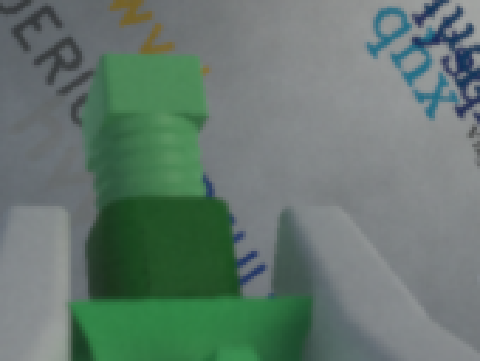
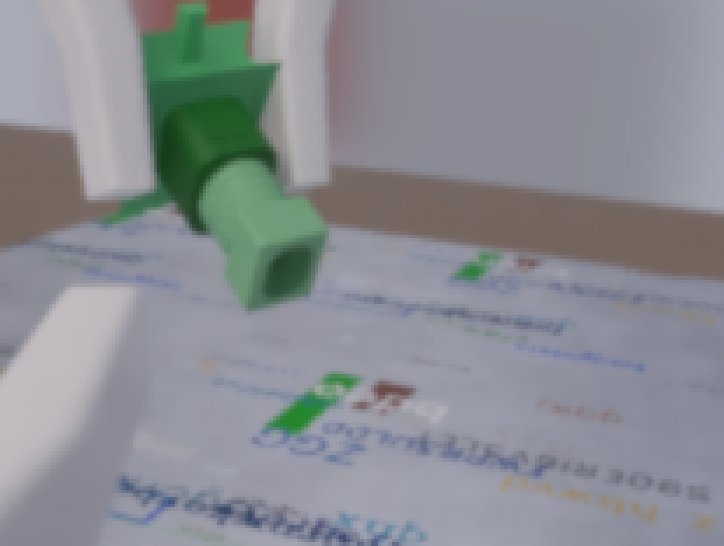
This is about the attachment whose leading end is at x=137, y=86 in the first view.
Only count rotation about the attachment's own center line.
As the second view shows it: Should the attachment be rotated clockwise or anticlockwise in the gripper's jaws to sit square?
clockwise
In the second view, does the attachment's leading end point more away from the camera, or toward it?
toward
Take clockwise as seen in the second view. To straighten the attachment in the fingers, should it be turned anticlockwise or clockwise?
clockwise
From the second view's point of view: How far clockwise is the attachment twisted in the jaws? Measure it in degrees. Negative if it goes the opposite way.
-8.8
